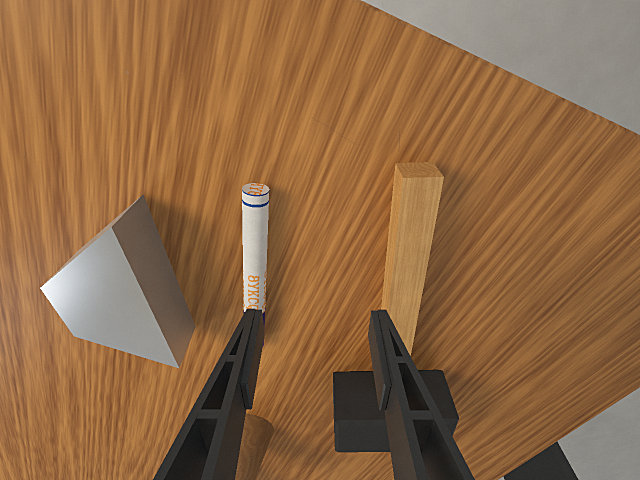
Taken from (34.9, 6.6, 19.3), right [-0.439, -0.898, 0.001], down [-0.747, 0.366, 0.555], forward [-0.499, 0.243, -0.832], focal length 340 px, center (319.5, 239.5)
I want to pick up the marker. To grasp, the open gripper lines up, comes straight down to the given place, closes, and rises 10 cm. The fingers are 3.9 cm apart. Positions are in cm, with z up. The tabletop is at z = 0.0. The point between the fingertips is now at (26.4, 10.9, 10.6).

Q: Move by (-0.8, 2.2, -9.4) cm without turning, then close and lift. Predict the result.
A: A finger hits the marker on the way in.

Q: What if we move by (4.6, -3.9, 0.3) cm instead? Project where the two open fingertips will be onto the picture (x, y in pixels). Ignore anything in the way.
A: (298, 174) and (444, 176)

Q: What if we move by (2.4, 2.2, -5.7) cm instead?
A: (214, 217) and (294, 218)

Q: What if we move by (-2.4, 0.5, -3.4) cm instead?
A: (289, 302) and (368, 303)

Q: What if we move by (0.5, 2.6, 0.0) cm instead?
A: (196, 334) and (299, 335)

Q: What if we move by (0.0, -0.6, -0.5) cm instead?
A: (279, 306) and (383, 307)

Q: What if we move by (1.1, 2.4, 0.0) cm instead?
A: (191, 322) and (297, 323)

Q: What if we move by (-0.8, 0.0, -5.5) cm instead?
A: (285, 250) and (361, 251)
